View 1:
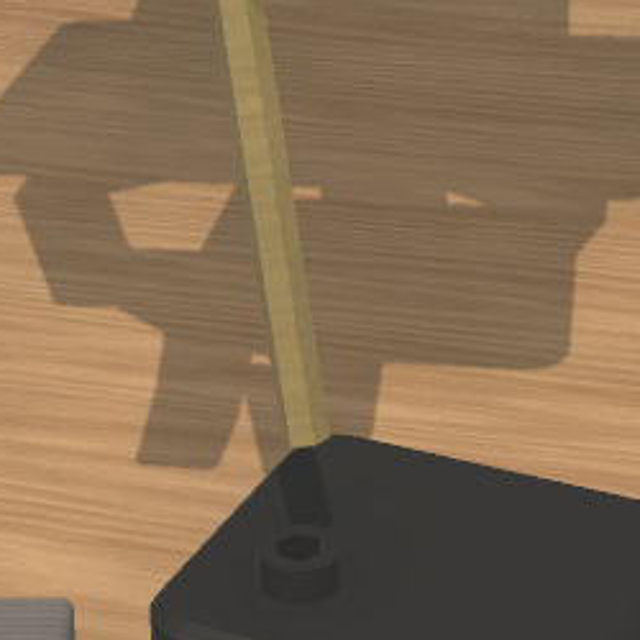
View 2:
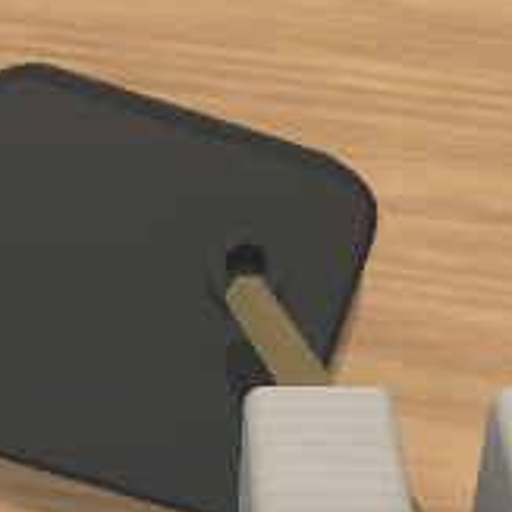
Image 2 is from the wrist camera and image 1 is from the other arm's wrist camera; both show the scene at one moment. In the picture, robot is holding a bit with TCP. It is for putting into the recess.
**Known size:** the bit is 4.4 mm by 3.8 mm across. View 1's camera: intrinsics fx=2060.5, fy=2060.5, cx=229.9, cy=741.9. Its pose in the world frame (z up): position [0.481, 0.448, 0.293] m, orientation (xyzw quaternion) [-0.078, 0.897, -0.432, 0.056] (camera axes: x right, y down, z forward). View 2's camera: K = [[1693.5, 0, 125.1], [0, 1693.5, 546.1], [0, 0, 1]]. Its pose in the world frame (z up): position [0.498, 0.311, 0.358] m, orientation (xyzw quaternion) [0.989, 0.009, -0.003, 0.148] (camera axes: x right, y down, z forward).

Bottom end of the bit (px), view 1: (306, 441)
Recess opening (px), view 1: (299, 547)
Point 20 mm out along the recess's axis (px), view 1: (296, 353)
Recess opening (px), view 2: (246, 264)
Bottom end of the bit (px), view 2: (246, 295)
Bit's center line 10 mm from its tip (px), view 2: (271, 333)
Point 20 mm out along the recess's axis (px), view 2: (259, 294)
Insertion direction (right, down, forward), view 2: [0.01, -0.29, 0.96]
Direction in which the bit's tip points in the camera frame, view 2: [-0.16, -0.47, 0.87]
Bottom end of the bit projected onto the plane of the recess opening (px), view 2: (240, 279)
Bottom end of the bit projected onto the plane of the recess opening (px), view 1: (307, 539)

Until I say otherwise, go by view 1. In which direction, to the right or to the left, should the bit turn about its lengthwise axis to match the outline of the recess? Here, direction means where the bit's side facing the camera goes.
Left

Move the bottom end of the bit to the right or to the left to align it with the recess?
Left

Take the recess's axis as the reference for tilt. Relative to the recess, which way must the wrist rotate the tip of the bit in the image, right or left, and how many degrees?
Left, 8 degrees

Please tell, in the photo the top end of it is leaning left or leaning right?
left

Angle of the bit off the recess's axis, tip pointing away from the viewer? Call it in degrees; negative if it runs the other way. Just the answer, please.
-13

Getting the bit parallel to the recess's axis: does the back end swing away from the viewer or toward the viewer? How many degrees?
13° toward

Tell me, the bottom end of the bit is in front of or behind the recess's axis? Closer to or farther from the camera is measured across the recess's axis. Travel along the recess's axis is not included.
Behind

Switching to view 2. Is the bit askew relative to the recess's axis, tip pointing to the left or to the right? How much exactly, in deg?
10° left

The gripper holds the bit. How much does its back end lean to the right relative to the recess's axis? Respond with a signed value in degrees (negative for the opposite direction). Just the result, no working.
10
